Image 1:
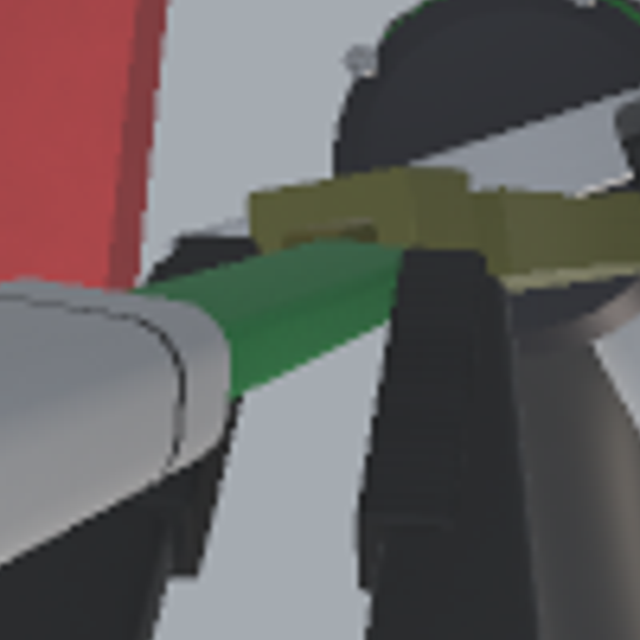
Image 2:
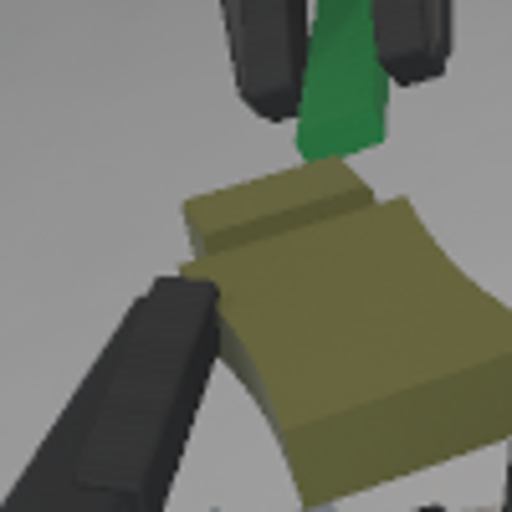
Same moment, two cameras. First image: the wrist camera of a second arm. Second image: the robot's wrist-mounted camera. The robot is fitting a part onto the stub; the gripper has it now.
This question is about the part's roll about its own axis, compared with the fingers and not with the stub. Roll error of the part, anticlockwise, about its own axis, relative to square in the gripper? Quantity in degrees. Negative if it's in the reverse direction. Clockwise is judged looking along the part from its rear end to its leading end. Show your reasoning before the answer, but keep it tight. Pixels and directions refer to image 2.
Across its leading end, its midline runs from (192, 254) to (352, 205)
Square in the fingers, that would run from (190, 237) to (354, 222)
So it's rolled about 13° anticlockwise
Answer: +13
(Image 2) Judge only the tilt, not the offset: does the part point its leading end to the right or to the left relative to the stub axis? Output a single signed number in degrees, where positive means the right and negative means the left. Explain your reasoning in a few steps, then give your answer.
Leading end at (273, 230)
30 mm back along its center line: (373, 355)
If it were straight, that would be at (245, 414)
The difference has a component of 120.0 px to the right
At about 11.95 px/mm, that's 120.0 / 11.95 = 10.0 mm
Its rear end leans asin(10.0 / 30) = 19° that way, so its leading end points to the left
Answer: -19
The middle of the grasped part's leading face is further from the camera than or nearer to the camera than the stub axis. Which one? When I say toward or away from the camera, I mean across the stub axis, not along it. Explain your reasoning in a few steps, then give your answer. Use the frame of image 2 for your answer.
Image 2: leading end at (273, 230), stub at (340, 138)
Image 1: leading end at (330, 250), stub at (372, 272)
Let g be the gap along the axis, d the offset away from image 2's camera, and s the offset to the right in image 2
s ≈ -5.6 mm
In image 2 it looks 9.7 mm out along the axis: 0.48 g + 0.87 d + 0.03 s = 9.7
In image 1 it looks -2.9 mm across the axis (down is positive): -1.0 d - 0.09 s = -2.9
Solving: g = 14.4 mm, d = 3.4 mm
Answer: further
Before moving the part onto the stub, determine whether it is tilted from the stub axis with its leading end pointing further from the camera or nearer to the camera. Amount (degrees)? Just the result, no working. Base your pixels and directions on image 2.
further, 13°
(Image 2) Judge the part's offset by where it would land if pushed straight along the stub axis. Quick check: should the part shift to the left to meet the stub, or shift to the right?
It should shift to the right.
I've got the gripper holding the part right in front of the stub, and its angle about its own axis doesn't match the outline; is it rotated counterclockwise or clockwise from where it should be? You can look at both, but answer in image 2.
It's rotated 15° clockwise from where it should be.
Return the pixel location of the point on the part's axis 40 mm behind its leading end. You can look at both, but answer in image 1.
(573, 242)
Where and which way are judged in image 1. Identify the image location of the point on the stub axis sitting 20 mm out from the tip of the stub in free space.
(421, 254)
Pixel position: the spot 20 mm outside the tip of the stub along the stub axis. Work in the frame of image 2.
(330, 239)
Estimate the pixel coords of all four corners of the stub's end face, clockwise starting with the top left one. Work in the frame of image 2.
(291, 137), (372, 106), (389, 140), (309, 170)
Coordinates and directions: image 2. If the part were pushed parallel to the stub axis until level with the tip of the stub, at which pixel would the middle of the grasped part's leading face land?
(284, 159)
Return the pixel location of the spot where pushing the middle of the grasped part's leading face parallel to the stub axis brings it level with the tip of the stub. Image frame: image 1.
(288, 262)
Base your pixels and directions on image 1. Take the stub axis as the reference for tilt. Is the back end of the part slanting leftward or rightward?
It slants rightward.
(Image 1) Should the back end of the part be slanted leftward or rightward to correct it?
It should be slanted leftward.
